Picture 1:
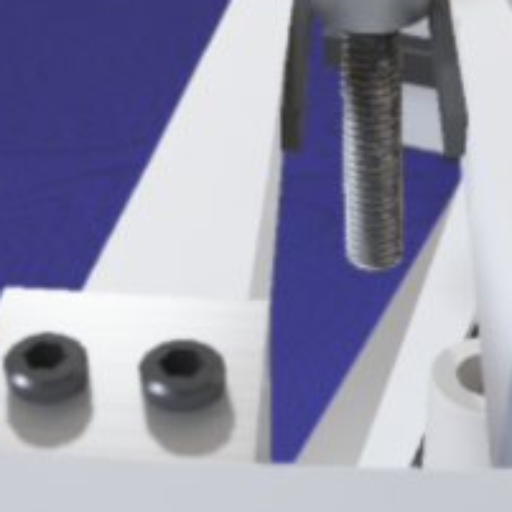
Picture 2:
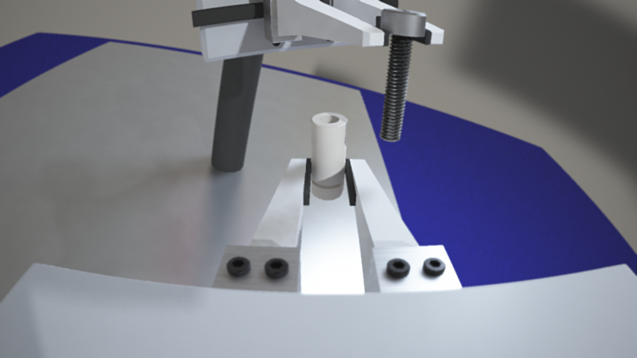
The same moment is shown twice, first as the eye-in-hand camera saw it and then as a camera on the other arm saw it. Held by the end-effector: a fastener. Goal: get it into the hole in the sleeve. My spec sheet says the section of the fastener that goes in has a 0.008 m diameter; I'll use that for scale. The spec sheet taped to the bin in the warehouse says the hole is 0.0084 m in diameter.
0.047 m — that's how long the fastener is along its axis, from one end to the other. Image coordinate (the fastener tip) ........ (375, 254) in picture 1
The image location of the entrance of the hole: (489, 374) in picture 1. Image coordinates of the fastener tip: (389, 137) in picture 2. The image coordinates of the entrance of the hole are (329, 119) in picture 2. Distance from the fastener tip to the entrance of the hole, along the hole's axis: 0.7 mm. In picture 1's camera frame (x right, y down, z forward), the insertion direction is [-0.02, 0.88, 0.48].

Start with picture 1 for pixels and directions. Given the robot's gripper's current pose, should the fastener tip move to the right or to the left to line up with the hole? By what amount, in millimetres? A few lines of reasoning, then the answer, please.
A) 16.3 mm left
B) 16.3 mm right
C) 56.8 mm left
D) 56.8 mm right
Tip at (375, 254), hole at (489, 374)
Gap along the axis ≈ 0.7 mm
Pushed straight in, it lands at (375, 258)
Its miss has a component of 120.5 px to the left
Scale that way ≈ 7.41 px/mm
Offset = 120.5 / 7.41 = 16.3 mm
=> B

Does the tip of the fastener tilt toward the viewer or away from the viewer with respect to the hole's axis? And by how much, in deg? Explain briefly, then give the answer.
Tip at (375, 254)
30 mm back along its center line: (372, 70)
If it were straight, that would be at (379, 68)
The difference has a component of 2.4 px toward the viewer
At about 3.64 px/mm, that's 2.4 / 3.64 = 0.7 mm
Its rear end leans asin(0.7 / 30) = 1° that way, so its tip points away from the viewer
=> Away, 1°

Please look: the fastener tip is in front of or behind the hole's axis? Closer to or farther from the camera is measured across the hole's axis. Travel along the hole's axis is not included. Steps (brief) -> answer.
Picture 1: tip at (375, 254), hole at (489, 374)
Picture 2: tip at (389, 137), hole at (329, 119)
Let g be the gap along the axis, d the offset away from picture 1's camera, and s the offset to the right in picture 1
s ≈ -16.3 mm
In picture 1 it looks 15.4 mm out along the axis: 0.74 g + 0.67 d + 0.05 s = 15.4
In picture 2 it looks -6.1 mm out along the axis: 0.92 g - 0.38 d - 0.13 s = -6.1
Solving: g = 0.7 mm, d = 23.4 mm
=> Behind
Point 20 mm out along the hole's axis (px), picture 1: (501, 248)
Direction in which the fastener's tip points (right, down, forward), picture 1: [0.01, 0.87, 0.49]
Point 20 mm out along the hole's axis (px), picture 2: (330, 73)
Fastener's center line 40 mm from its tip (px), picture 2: (402, 31)
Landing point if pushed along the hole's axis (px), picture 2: (389, 139)

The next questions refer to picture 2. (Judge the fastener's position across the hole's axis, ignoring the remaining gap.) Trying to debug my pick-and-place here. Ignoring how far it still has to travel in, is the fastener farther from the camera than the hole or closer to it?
Closer
